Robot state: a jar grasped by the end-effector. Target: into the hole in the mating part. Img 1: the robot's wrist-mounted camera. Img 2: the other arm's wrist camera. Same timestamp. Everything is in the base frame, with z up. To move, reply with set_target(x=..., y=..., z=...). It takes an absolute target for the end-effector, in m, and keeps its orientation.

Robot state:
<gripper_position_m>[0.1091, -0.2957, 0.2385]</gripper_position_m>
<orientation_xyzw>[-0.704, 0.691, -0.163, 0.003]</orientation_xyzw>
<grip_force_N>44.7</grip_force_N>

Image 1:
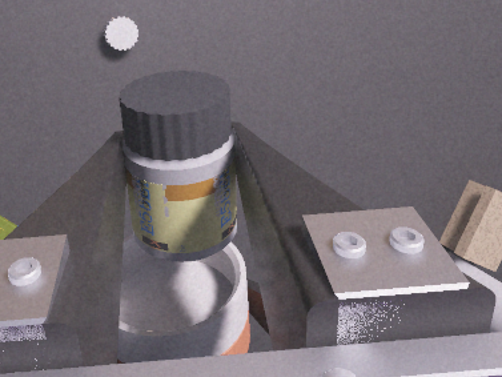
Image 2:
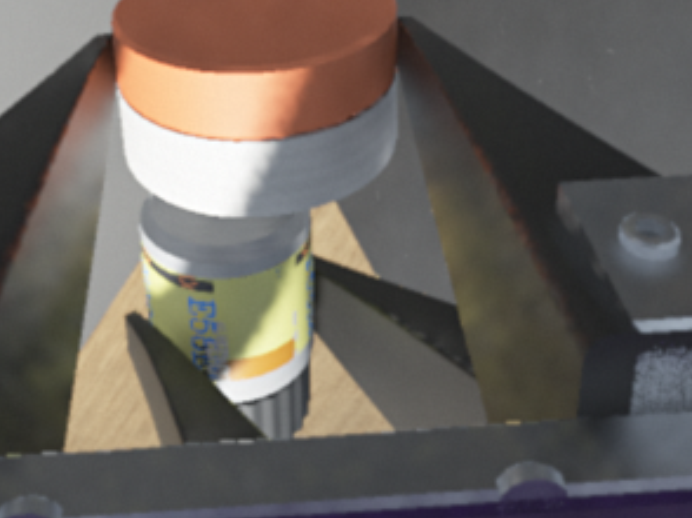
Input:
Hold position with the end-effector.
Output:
set_target(x=0.1091, y=-0.2957, z=0.2385)

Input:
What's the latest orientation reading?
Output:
[-0.704, 0.691, -0.163, 0.003]
